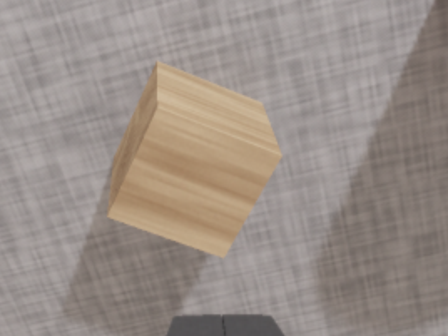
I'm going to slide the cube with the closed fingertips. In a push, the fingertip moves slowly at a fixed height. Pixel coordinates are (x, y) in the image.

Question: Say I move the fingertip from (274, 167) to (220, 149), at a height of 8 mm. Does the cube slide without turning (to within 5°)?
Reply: Yes.
